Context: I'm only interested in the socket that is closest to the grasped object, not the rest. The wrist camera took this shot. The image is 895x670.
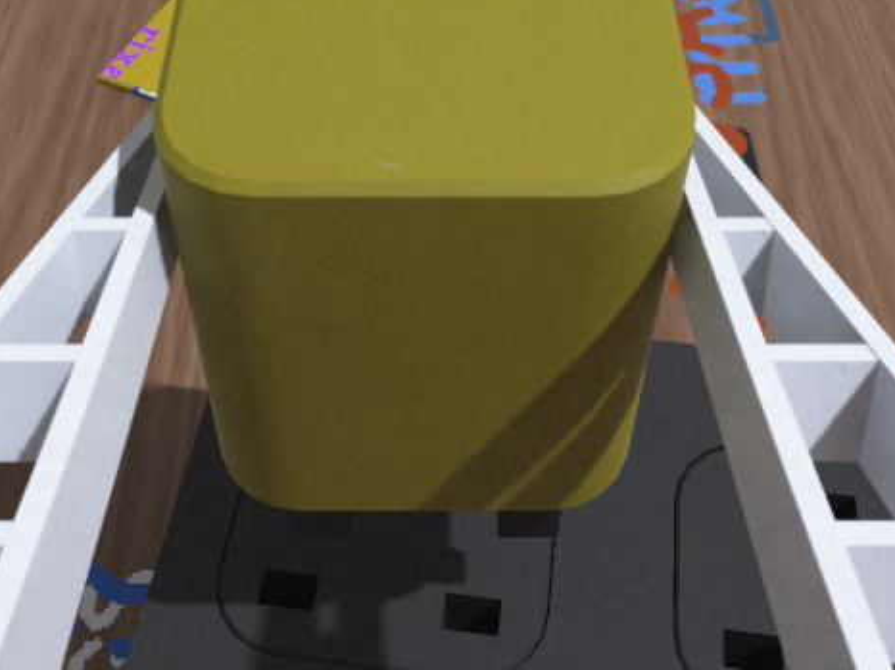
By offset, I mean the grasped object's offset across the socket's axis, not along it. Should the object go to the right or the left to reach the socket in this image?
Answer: The left
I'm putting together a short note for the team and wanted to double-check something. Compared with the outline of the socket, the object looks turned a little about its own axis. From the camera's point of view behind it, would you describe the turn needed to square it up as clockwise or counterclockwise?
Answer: Clockwise
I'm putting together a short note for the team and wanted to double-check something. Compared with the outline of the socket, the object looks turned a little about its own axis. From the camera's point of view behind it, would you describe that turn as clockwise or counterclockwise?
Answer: Counterclockwise
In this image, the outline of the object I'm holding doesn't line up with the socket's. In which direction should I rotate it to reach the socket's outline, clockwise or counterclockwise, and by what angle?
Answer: Clockwise, 8°.
